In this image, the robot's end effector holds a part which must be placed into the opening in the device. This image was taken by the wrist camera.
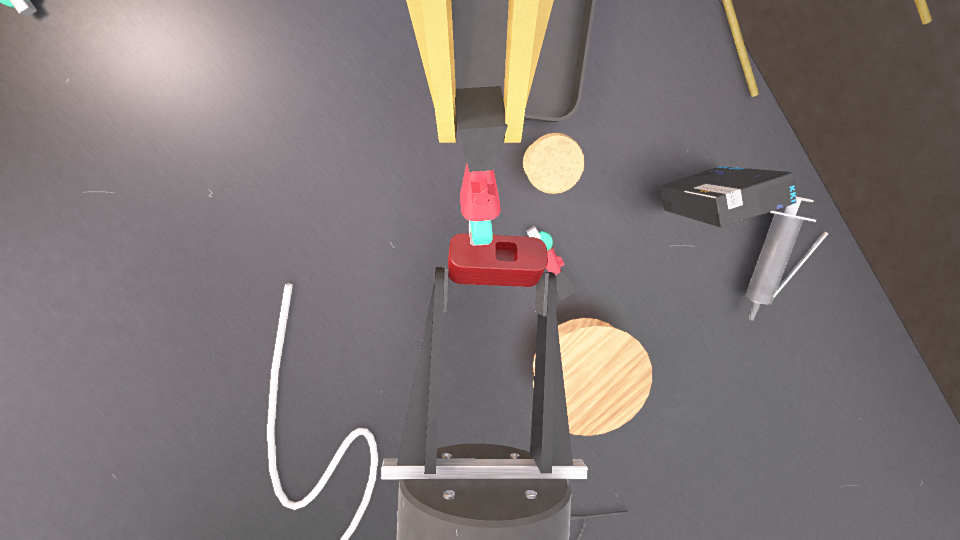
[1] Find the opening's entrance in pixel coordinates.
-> (506, 251)

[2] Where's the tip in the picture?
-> (480, 237)

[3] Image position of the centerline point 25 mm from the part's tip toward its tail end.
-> (480, 198)

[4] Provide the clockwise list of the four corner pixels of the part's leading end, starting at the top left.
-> (469, 229), (488, 228), (490, 244), (471, 246)

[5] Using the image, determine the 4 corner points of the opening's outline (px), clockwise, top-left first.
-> (495, 241), (516, 242), (518, 261), (495, 260)

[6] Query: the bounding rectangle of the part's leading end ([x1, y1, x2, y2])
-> [469, 228, 490, 246]

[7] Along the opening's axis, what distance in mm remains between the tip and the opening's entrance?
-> 8.9 mm

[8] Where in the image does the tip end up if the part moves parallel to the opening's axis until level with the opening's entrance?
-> (477, 248)

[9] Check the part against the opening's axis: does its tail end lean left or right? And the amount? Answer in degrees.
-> Left, 7 degrees

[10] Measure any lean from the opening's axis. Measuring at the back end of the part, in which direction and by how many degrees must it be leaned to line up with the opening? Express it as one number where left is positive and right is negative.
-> -7°

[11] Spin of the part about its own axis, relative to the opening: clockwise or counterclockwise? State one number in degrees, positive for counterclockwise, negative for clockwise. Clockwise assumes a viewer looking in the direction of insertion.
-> +5

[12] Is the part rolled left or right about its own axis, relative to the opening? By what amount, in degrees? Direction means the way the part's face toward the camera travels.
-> Right, 5 degrees

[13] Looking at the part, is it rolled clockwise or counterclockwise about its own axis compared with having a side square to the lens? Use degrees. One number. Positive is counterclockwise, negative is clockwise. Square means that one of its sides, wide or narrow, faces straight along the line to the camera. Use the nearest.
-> +5

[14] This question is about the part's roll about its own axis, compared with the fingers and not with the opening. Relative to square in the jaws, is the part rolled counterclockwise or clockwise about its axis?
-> Counterclockwise
